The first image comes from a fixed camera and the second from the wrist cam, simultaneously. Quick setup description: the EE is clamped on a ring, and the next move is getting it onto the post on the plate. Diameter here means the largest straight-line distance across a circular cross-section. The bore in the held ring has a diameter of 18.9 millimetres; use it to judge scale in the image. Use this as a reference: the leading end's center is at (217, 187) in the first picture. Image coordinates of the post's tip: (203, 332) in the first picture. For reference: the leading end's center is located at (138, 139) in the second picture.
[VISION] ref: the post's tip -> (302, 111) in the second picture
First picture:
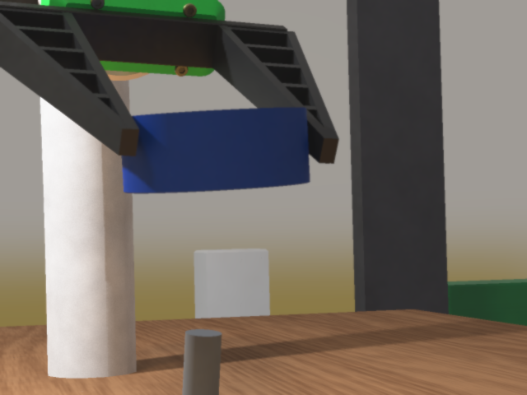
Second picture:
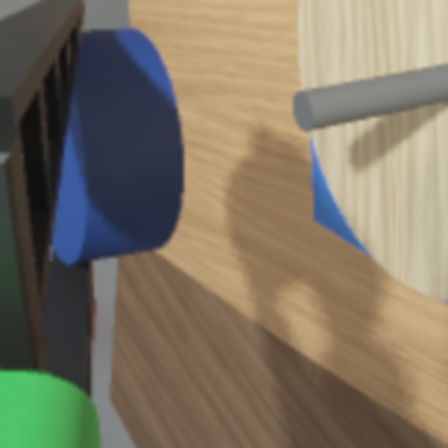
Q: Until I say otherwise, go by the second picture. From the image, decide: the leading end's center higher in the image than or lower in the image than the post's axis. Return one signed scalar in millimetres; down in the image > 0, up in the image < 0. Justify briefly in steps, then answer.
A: Leading end at (138, 139), post at (302, 111)
Gap along the axis ≈ 43.1 mm
Pushed straight on, it lands at (297, 111)
Its miss has a component of 1.0 px up in the image
Scale that way ≈ 3.86 px/mm
Offset = 1.0 / 3.86 = 0.3 mm
So: -0.3
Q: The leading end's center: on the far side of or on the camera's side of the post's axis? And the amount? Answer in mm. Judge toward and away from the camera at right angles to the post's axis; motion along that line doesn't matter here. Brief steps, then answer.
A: The second picture: leading end at (138, 139), post at (302, 111)
The first picture: leading end at (217, 187), post at (203, 332)
Let g be the gap along the axis, d the offset away from the second picture's camera, and s the offset downward in the second picture
s ≈ -0.3 mm
In the second picture it looks 39.5 mm out along the axis: 0.89 g + 0.46 d = 39.5
In the first picture it looks 1.9 mm across the axis (right is positive): 0.76 d + 0.65 s = 1.9
Solving: g = 43.0 mm, d = 2.8 mm
So: far side, 2.8 mm
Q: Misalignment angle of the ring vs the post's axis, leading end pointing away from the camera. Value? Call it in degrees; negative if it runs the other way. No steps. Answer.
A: 6
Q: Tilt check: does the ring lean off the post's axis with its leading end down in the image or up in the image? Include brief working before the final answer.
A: Leading end at (138, 139)
10 mm back along its center line: (98, 144)
If it were straight, that would be at (98, 146)
The difference has a component of 2.1 px up in the image
At about 4.24 px/mm, that's 2.1 / 4.24 = 0.5 mm
Its back end leans asin(0.5 / 10) = 3° that way, so its leading end points down in the image
So: down
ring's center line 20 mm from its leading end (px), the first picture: (213, 118)
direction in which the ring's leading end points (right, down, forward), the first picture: [0.05, 1.00, 0.05]
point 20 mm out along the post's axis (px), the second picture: (231, 124)
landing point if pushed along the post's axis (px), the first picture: (210, 334)
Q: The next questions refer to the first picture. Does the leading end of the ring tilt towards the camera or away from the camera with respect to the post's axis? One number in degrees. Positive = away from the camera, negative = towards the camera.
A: -1
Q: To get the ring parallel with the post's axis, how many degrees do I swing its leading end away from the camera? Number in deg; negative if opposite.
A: 1
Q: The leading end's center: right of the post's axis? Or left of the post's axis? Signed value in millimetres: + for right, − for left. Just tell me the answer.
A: 1.9
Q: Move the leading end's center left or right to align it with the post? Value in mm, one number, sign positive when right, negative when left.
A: -1.9
